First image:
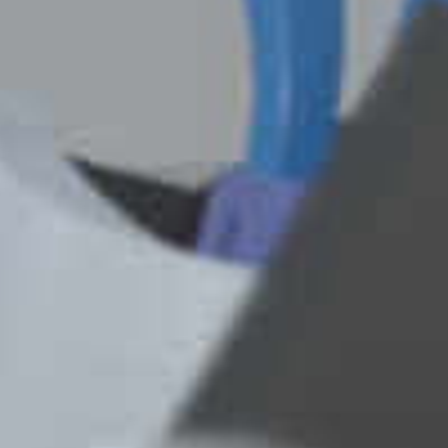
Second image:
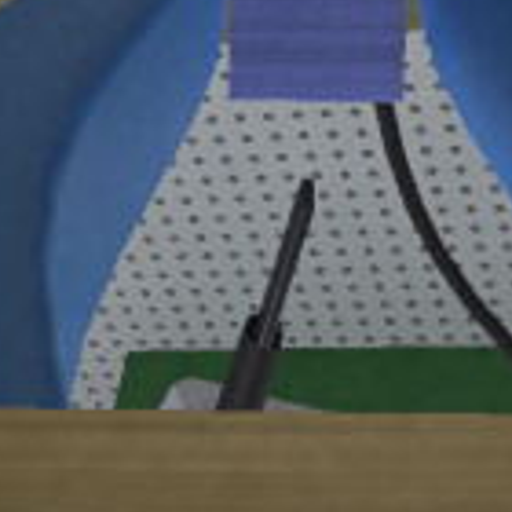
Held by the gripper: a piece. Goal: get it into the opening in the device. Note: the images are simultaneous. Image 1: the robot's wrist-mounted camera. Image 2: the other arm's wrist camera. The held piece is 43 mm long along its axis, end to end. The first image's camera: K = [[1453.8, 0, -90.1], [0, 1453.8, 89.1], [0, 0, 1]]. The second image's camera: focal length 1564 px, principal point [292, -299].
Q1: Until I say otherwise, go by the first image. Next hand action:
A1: Tilt the piece's rear end 16° closer to the camera, pivoting on its tip. Move the piece 1.9 mm down in the image and 1.9 mm farther from the camera. Then slide it straight in.

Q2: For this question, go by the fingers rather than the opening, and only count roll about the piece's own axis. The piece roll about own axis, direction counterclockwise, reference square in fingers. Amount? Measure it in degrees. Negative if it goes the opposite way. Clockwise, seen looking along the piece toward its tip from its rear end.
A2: 21
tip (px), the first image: [182, 211]
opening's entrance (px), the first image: [227, 240]
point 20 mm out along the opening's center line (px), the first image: [109, 208]
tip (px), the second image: [308, 192]
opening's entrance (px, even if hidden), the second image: [287, 65]
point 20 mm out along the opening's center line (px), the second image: [282, 286]
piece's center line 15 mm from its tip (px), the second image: [258, 350]
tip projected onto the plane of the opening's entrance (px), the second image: [311, 73]
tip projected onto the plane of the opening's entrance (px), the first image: [242, 228]
